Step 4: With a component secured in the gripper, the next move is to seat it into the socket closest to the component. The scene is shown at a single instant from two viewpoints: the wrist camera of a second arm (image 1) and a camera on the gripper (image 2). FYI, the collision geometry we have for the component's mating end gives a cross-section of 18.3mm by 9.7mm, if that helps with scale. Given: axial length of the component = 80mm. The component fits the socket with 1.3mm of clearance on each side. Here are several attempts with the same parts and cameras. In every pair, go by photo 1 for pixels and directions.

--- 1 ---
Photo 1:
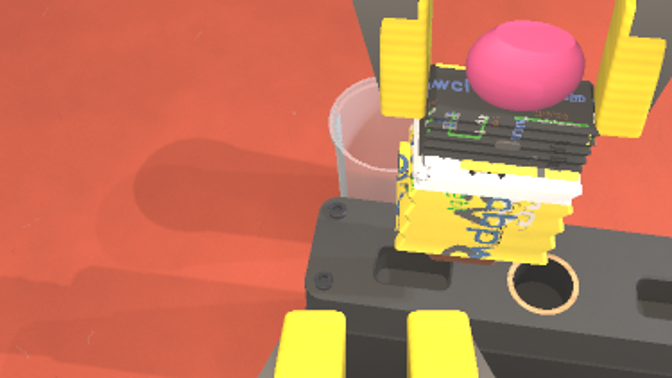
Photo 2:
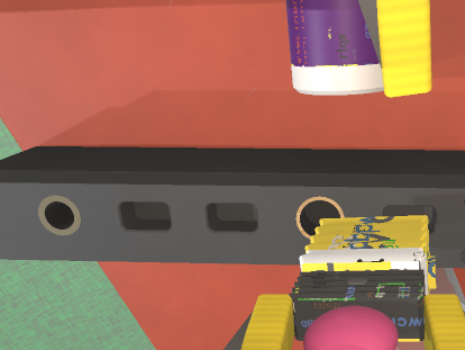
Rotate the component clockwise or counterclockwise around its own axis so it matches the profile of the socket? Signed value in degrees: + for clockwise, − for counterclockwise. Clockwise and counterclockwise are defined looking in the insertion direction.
5
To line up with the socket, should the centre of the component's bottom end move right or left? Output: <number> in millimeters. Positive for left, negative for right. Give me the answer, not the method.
12.4
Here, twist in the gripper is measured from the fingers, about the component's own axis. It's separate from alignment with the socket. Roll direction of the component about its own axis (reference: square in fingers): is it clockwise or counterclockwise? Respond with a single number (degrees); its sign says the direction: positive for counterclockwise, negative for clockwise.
5
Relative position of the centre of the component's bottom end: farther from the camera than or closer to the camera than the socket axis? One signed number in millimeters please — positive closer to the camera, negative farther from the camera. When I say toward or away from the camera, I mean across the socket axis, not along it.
0.8
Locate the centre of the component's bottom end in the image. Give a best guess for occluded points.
(461, 248)

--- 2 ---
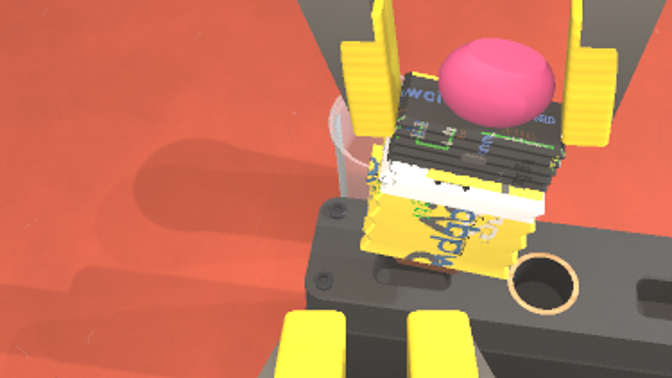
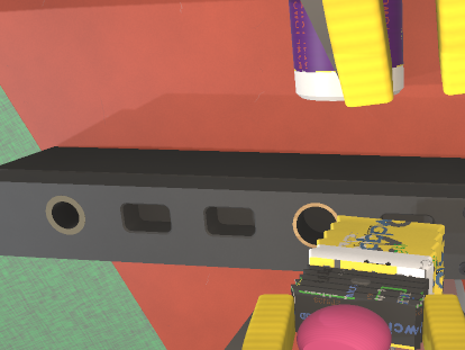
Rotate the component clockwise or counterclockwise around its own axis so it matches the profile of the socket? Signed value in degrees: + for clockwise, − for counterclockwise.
0
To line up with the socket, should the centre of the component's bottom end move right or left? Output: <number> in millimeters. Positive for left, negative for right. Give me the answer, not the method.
3.8
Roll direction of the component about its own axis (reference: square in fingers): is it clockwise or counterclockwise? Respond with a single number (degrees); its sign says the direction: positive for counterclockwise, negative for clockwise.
0
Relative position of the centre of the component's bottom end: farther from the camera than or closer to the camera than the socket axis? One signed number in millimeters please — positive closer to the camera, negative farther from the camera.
1.8
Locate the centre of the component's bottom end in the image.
(428, 254)
